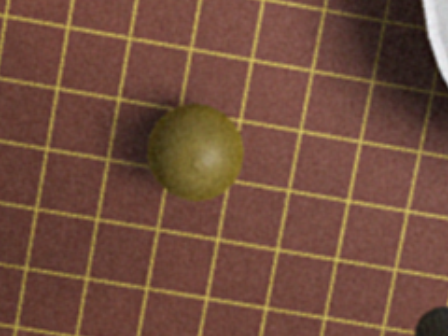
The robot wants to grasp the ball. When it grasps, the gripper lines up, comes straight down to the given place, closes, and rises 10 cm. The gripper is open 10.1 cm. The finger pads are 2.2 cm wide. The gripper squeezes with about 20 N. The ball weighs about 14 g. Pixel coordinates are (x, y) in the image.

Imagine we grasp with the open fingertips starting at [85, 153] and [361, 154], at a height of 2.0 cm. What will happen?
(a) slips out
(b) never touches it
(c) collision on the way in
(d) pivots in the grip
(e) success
e
